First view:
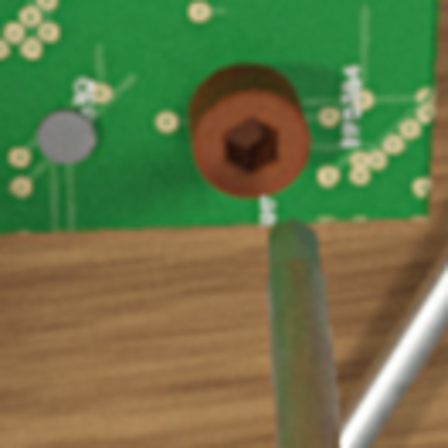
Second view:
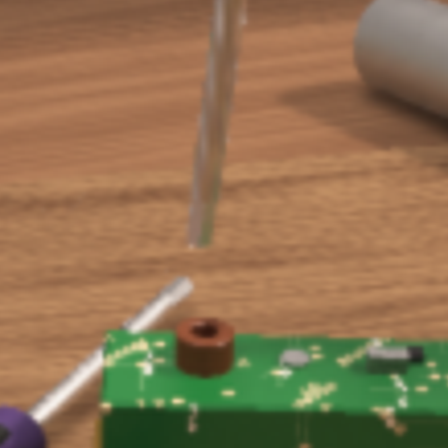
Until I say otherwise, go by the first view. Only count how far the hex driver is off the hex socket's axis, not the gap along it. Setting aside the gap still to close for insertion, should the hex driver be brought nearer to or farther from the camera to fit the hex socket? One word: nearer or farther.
nearer

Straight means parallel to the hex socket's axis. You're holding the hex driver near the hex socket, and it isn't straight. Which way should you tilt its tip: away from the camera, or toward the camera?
toward

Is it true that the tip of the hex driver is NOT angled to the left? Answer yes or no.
yes

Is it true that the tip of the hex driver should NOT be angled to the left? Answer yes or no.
no

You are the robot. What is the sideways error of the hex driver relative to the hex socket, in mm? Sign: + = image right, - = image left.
+1.5 mm

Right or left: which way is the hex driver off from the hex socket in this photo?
It's off to the right.
